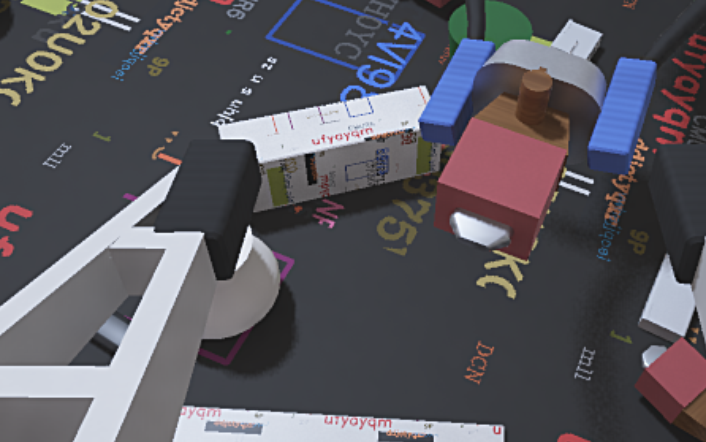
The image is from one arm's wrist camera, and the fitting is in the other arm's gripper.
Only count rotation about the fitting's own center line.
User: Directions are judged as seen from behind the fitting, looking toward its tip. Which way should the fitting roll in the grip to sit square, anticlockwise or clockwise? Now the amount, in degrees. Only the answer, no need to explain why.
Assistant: 13° clockwise

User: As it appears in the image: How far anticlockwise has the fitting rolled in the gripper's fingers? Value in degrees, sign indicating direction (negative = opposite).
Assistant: -13

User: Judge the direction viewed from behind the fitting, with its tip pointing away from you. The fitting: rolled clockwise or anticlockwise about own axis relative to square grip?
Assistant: Anticlockwise
